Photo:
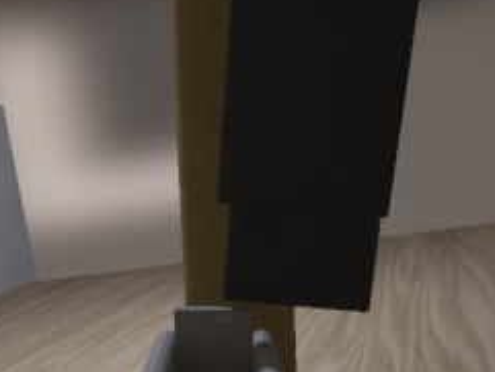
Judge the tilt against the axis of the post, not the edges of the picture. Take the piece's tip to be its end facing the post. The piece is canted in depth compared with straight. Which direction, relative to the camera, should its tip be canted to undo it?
Toward the camera
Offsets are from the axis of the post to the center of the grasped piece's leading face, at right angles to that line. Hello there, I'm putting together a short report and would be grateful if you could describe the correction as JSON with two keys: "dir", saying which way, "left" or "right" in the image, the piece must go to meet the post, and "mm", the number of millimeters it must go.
{"dir": "left", "mm": 10.9}
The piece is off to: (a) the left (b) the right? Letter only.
b
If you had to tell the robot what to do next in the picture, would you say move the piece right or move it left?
I'd say move it left.
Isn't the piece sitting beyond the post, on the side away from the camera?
Yes
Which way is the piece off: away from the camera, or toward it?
away
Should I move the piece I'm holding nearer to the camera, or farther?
I should move it nearer.
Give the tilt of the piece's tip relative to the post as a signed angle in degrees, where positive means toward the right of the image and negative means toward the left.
-5°
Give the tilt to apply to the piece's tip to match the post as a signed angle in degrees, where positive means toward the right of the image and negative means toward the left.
+5°
